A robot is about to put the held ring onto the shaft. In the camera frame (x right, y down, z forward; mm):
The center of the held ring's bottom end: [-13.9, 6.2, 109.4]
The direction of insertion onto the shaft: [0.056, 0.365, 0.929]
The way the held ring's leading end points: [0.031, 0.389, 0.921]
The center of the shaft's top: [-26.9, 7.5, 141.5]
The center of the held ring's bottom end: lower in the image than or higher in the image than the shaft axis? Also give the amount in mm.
Lower, 10.6 mm
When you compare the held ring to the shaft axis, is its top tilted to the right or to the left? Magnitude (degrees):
Right, 1.4°
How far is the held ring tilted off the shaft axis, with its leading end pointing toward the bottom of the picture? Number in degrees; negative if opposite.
1.5
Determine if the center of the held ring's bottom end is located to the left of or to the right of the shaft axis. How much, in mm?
Right, 14.7 mm
